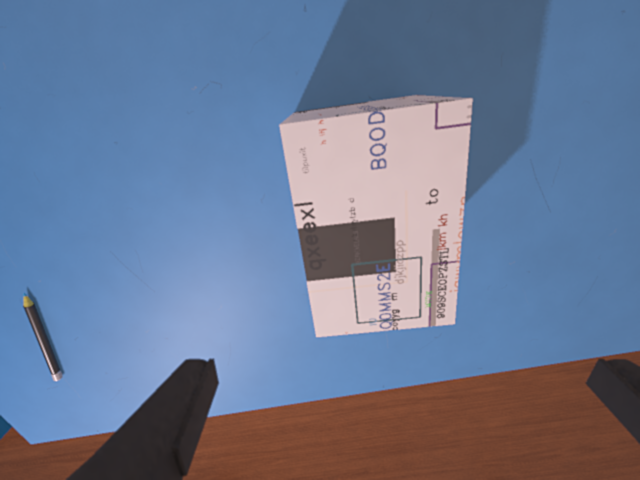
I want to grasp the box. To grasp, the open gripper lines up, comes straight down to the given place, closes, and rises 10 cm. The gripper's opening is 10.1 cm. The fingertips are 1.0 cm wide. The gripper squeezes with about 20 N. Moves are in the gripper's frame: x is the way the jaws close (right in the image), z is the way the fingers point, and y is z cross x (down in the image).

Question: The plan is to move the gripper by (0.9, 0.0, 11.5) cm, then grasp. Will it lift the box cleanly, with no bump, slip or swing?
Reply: Yes.

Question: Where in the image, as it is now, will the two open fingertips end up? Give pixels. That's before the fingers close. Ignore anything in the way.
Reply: (288, 215) and (456, 215)
